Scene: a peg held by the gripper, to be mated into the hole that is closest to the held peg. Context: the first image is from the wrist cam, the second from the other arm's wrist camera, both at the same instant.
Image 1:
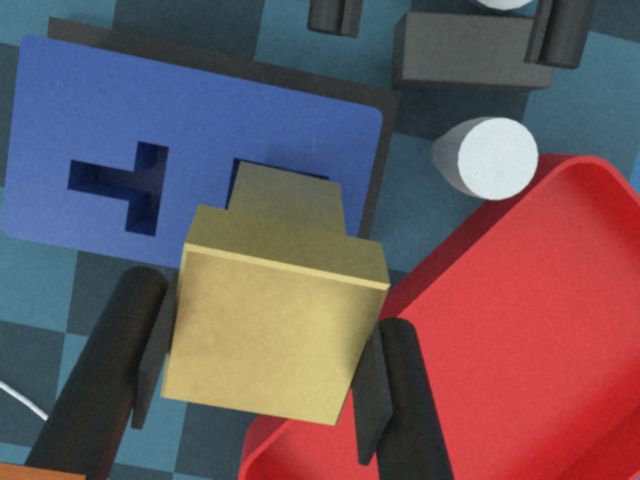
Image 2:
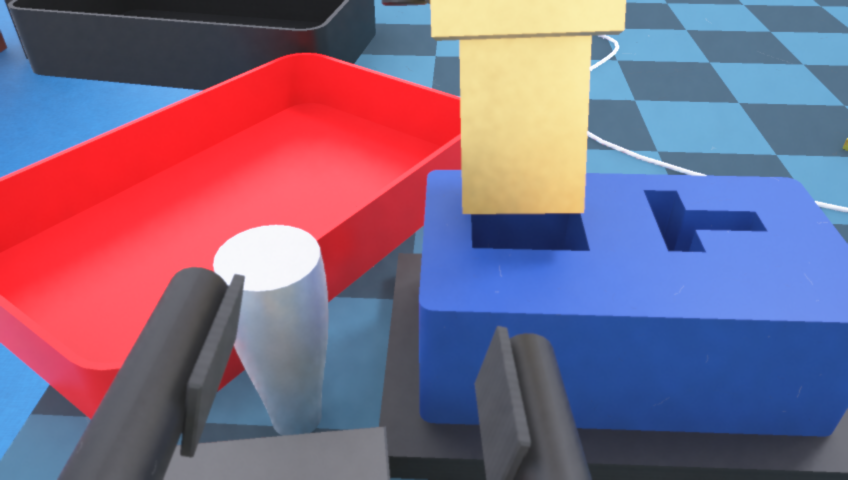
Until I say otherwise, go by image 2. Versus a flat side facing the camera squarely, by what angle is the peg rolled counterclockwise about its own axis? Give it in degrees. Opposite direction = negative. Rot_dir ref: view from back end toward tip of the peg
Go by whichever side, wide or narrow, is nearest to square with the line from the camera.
3

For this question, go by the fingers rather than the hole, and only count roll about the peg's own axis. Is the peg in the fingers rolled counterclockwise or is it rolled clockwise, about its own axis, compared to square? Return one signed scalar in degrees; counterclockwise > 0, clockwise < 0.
0

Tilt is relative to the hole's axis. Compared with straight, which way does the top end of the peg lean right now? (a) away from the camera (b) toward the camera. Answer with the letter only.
a

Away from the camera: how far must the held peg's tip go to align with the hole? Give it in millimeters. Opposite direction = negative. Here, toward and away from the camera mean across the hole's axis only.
1.2

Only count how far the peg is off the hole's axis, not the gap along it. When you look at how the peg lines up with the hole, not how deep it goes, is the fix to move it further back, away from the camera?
Yes

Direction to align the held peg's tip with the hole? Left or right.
Right

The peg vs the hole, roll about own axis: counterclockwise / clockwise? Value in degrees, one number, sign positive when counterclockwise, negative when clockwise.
-2

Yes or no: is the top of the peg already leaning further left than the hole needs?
yes
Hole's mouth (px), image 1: [272, 214]
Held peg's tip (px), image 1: [280, 216]
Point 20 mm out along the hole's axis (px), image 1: [270, 223]
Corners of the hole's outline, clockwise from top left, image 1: [233, 157], [329, 176], [310, 268], [217, 251]
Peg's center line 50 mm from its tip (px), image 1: [272, 306]
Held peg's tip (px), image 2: [519, 198]
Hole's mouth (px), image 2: [526, 215]
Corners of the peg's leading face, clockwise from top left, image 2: [465, 186], [568, 184], [584, 212], [462, 214]
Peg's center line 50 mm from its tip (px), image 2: [521, 17]
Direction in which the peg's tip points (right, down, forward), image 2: [0.03, 0.95, 0.31]
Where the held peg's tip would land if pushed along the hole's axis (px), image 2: [517, 217]
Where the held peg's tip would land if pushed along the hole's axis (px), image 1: [280, 213]

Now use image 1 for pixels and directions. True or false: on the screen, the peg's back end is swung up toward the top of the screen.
False

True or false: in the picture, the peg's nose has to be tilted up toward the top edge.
False

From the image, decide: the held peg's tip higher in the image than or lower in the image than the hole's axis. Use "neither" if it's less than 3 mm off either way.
neither
